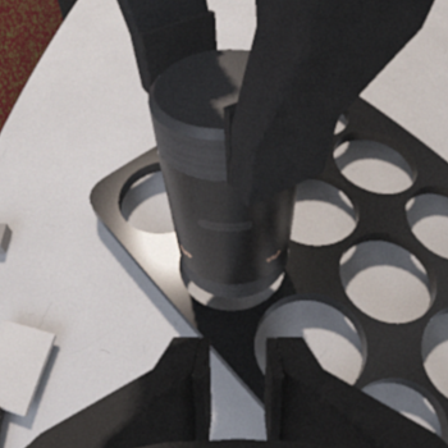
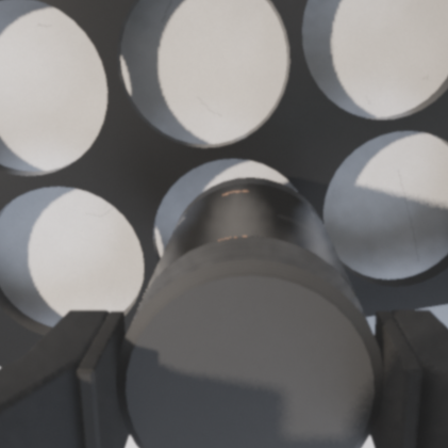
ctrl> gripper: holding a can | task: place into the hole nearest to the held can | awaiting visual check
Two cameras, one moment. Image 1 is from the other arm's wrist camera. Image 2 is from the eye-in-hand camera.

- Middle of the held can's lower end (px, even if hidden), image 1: [234, 254]
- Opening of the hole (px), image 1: [231, 262]
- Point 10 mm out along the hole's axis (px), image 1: [231, 249]
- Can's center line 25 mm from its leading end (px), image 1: [232, 215]
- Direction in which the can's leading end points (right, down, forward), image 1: [0.02, 0.45, 0.89]
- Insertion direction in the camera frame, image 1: [-0.01, 0.41, 0.91]
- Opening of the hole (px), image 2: [233, 238]
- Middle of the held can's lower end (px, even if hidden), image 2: [249, 254]
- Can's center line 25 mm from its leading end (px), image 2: [249, 282]
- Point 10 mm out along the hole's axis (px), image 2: [234, 247]
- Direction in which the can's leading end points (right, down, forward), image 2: [0.00, -0.30, 0.95]
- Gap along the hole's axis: 13.5 mm
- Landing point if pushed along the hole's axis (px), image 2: [247, 242]
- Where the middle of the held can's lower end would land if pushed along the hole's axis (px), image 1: [234, 270]
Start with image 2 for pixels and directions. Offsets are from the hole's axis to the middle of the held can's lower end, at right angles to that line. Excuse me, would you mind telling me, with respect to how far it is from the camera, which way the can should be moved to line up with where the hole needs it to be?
Nearer the camera
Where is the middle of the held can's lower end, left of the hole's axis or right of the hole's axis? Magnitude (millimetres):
4.1 mm right
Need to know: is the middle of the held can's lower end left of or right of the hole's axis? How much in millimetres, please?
4.1 mm right
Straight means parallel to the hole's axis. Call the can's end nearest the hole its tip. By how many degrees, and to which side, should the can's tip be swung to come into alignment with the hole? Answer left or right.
3.0 degrees, left
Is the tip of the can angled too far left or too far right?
Too far right
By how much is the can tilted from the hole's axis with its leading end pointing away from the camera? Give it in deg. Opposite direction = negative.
0.8
